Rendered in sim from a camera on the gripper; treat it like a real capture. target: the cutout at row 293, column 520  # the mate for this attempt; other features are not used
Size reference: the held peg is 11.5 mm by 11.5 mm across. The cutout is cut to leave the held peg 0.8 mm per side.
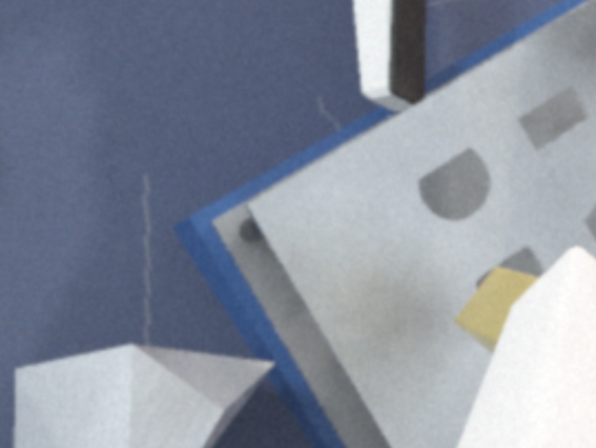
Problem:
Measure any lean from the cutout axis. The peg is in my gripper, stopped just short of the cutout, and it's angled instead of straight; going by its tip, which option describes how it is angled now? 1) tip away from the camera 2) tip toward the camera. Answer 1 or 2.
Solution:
1
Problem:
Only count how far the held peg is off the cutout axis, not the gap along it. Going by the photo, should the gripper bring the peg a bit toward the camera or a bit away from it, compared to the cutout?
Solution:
A bit away from the camera, 12.9 mm.
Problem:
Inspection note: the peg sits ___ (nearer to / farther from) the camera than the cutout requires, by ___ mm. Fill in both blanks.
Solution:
Nearer to, 12.9 mm
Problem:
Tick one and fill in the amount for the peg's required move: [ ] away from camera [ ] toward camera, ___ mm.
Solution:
Away from camera, 12.9 mm
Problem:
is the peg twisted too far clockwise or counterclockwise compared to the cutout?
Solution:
counterclockwise
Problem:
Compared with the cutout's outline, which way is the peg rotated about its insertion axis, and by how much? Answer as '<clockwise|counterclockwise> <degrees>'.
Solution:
counterclockwise 19.7
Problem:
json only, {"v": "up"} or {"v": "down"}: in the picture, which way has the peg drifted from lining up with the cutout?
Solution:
{"v": "down"}
